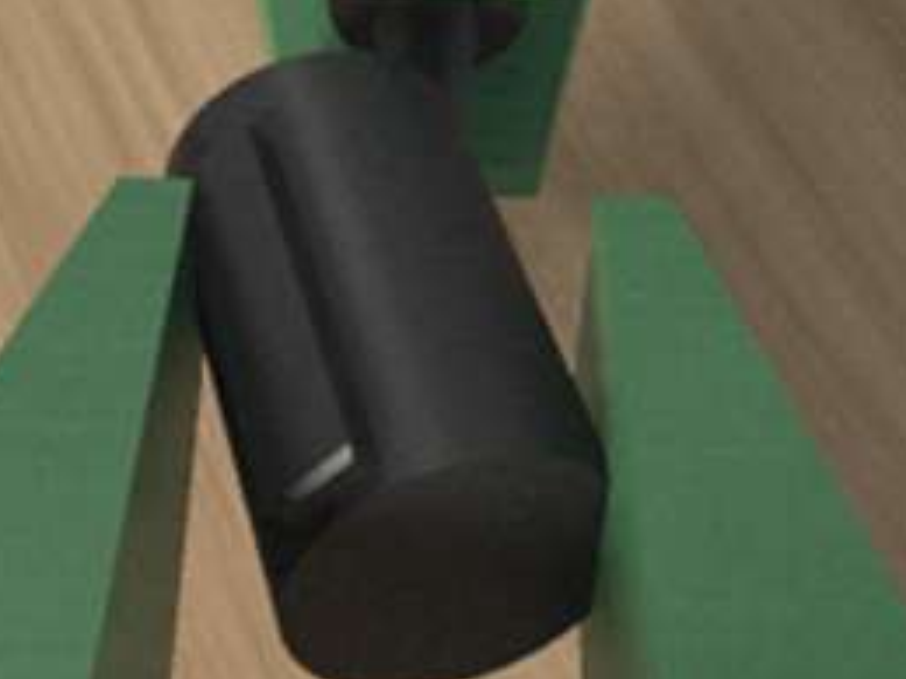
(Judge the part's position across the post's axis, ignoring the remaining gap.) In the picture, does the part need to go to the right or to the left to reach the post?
It needs to go to the right.
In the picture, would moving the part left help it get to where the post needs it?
No
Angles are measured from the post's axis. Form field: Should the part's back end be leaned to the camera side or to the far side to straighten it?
The back end should be leaned 8° to the far side.
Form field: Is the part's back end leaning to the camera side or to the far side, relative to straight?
The back end leans 8° to the camera side.
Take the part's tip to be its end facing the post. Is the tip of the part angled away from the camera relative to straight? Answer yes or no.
yes
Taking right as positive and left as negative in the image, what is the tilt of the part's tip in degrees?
-17°
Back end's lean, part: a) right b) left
a
